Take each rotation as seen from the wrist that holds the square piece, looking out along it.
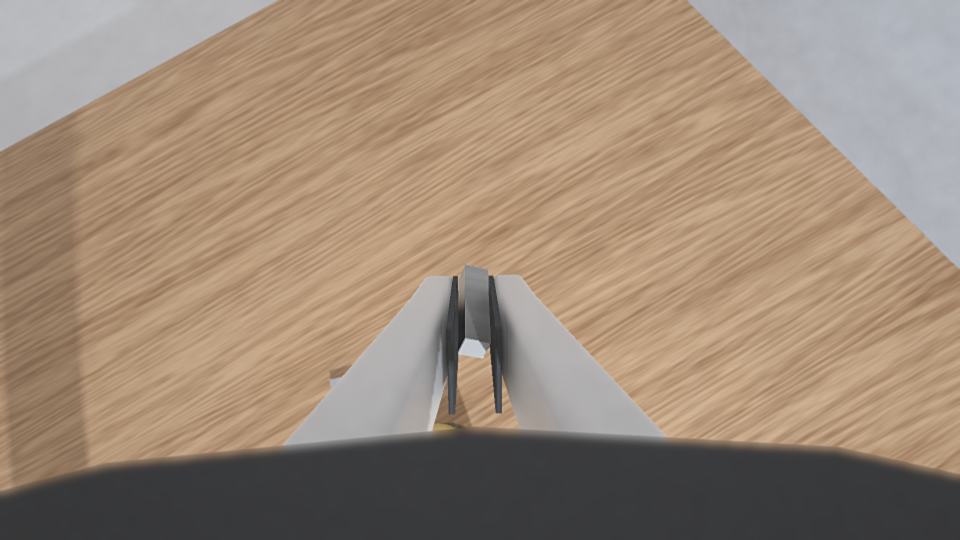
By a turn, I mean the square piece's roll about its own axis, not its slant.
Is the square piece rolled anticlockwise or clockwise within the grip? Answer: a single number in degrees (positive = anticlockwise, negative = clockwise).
-19
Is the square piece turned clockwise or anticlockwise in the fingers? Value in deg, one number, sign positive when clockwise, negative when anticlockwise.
+19
